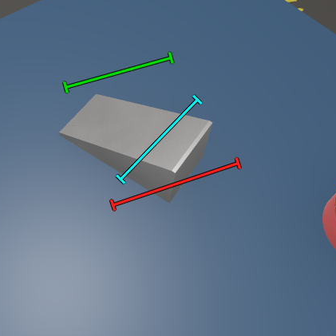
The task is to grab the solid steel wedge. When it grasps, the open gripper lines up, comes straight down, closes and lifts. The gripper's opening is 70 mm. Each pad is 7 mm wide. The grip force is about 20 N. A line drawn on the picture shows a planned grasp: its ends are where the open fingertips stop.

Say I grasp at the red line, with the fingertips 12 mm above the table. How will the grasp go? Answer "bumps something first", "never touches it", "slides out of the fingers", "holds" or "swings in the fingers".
slides out of the fingers
